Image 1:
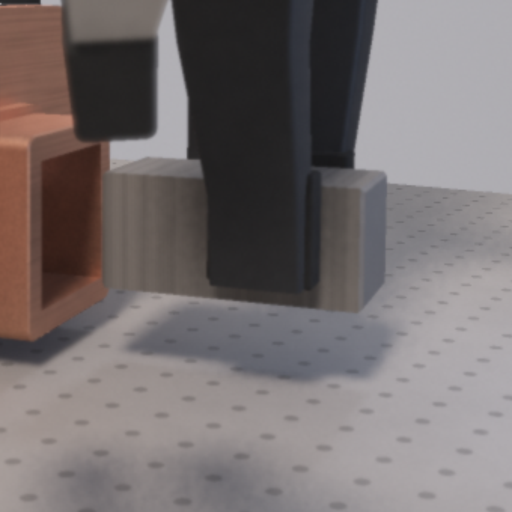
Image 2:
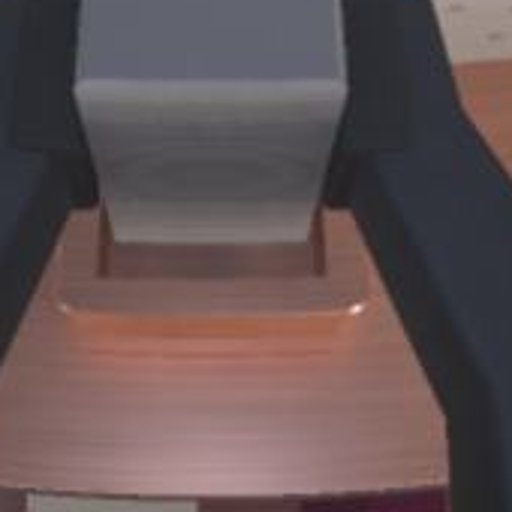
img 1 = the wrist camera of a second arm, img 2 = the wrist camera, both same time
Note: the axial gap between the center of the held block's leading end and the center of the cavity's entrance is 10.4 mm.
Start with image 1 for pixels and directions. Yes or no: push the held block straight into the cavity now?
Yes. It's lined up and straight, so push it straight in.
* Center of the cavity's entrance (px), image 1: [72, 222]
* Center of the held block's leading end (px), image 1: [122, 219]
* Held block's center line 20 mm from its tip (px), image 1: [223, 227]
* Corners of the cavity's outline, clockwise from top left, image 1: [41, 161], [101, 142], [100, 277], [41, 311]
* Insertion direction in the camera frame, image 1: [-0.93, -0.03, 0.36]
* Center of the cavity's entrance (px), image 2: [211, 179]
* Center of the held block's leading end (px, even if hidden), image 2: [210, 163]
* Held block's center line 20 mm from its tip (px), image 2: [210, 101]
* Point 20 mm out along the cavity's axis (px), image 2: [211, 124]
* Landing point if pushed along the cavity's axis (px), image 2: [210, 189]
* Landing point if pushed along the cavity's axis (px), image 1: [72, 215]
